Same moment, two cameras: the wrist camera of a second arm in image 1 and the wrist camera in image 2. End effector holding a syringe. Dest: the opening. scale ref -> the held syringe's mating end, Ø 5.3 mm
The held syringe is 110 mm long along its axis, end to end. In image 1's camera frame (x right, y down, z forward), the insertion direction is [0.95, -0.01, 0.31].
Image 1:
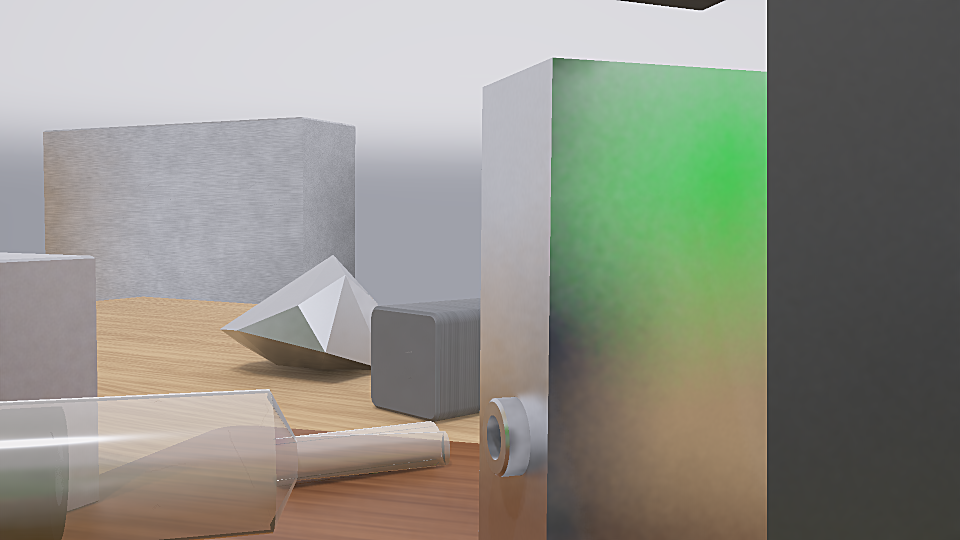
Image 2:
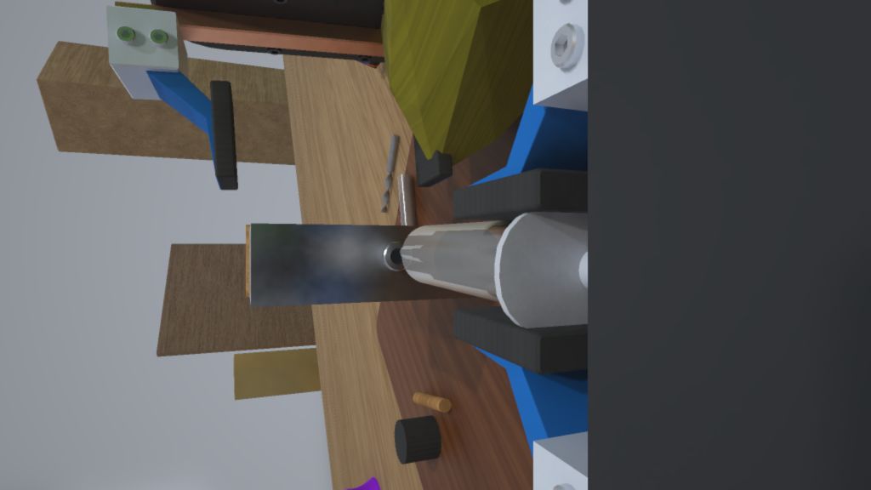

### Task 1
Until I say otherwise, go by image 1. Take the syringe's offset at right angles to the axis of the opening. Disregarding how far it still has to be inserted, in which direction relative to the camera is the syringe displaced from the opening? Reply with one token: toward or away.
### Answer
toward

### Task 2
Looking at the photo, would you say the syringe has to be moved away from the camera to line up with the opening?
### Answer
Yes

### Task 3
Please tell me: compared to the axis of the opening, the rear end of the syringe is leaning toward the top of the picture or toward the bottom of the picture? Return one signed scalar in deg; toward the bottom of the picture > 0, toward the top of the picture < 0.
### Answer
0

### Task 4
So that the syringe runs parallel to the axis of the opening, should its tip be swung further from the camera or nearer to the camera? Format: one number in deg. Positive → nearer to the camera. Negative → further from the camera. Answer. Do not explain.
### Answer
-1

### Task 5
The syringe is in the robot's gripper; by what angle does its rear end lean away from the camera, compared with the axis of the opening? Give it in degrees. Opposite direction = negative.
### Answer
1

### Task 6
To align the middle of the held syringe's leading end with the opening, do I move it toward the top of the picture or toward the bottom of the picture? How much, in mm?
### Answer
up, 0.9 mm

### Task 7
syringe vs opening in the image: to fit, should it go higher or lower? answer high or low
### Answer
high
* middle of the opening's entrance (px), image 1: (493,437)
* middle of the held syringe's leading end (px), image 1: (445,448)
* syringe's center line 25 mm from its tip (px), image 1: (245,462)
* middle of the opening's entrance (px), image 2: (398,256)
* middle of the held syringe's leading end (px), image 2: (406,252)
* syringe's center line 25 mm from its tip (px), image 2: (433,254)
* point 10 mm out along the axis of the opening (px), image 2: (407,257)
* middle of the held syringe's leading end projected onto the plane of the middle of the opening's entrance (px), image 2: (399,251)
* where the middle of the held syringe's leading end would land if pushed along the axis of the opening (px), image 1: (497,444)
